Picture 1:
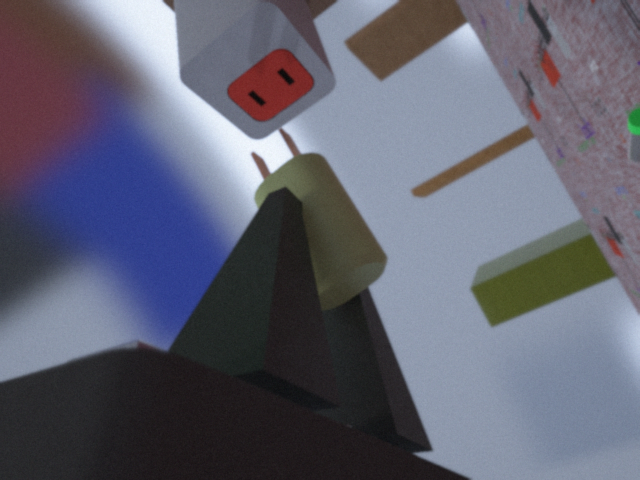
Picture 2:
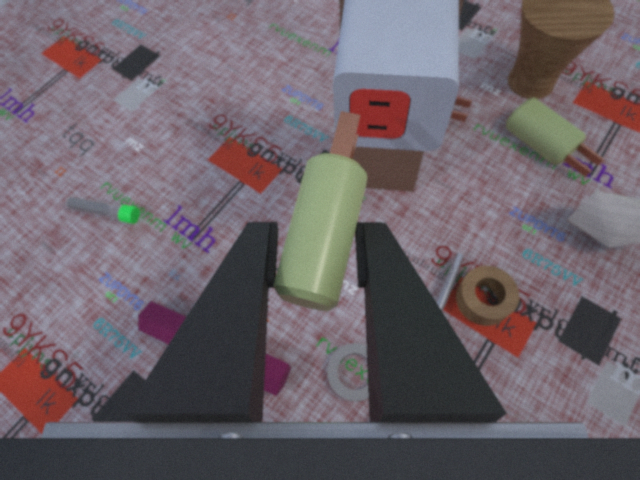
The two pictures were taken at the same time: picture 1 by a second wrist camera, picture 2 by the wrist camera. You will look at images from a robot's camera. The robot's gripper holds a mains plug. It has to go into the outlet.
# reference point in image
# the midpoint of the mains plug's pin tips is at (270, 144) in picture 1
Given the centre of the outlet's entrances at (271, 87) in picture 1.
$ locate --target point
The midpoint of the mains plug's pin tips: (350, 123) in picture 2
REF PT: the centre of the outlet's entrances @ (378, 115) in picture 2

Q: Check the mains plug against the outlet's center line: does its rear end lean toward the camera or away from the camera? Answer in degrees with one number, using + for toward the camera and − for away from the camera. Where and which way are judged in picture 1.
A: -2

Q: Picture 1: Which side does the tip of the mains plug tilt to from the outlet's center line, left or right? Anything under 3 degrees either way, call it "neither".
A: left

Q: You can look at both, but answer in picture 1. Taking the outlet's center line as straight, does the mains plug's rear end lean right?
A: yes

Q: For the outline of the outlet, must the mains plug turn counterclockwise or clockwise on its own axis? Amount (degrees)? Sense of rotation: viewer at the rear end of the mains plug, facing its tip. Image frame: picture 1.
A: 3 degrees counterclockwise

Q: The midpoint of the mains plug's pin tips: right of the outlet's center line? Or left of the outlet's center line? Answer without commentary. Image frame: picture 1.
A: left

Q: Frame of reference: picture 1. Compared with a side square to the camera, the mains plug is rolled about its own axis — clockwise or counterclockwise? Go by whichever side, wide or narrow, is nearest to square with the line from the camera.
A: counterclockwise

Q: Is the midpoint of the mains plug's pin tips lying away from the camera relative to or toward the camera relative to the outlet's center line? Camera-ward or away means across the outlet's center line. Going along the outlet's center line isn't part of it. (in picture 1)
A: away

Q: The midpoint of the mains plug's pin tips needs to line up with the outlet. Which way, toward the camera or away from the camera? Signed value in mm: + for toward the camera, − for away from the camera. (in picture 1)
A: 12.9
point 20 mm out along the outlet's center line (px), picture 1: (281, 127)
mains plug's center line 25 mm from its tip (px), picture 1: (298, 195)
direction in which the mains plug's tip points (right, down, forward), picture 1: [-0.42, -0.76, 0.50]
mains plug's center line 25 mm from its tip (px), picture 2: (332, 192)
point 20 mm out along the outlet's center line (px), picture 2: (374, 161)
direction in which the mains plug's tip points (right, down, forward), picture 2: [0.24, -0.94, 0.24]
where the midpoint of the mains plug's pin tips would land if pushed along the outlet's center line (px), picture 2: (353, 94)
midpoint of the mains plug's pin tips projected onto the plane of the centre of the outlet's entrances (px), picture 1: (264, 119)

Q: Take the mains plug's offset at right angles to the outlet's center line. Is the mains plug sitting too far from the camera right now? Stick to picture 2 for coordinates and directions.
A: No
